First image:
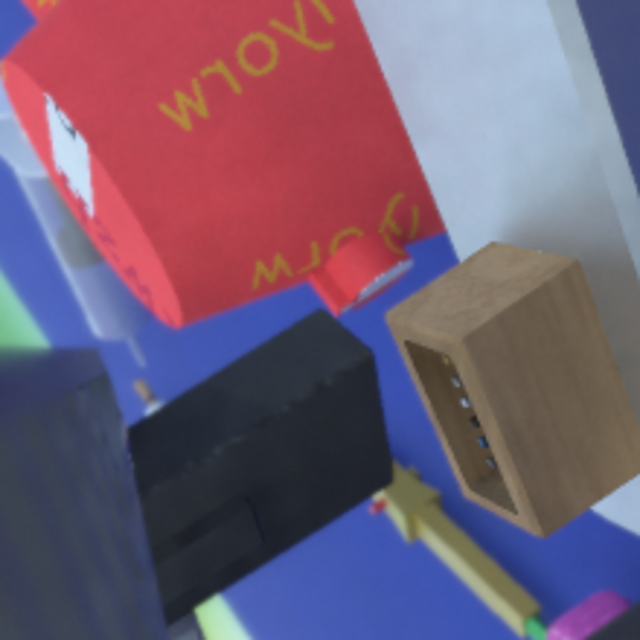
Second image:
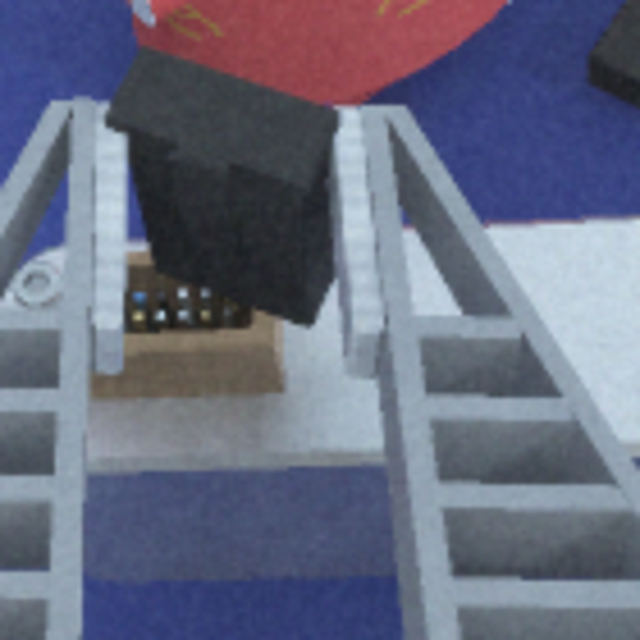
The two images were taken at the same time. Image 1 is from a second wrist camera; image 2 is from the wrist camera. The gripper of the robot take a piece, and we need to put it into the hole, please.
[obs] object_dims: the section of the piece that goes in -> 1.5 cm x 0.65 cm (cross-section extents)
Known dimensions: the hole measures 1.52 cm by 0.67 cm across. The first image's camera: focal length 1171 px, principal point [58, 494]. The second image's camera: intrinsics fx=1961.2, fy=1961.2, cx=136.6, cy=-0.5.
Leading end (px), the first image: [360, 397]
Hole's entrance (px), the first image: [460, 427]
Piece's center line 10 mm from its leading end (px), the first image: [247, 468]
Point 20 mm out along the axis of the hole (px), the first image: [247, 572]
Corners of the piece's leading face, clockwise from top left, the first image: [320, 302], [376, 350], [398, 484], [347, 435]
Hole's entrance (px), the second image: [169, 297]
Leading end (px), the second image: [245, 269]
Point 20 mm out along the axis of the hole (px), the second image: [136, 191]
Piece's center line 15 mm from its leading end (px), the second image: [232, 186]
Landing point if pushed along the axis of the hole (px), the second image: [253, 301]
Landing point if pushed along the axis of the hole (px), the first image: [431, 349]
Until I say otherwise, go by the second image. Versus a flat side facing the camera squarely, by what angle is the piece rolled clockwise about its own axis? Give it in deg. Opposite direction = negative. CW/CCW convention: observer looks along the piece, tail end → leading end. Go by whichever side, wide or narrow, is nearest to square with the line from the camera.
32
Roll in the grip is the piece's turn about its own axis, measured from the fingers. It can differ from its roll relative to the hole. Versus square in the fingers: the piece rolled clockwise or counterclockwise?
Clockwise
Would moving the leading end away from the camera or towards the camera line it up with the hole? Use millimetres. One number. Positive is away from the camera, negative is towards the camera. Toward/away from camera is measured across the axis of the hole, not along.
2.6
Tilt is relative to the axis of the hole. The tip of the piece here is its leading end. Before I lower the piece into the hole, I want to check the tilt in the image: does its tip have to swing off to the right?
Yes
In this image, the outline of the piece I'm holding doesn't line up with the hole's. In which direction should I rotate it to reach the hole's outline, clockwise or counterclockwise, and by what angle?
Counterclockwise, 24°.
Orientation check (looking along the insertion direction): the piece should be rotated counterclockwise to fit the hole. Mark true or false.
True
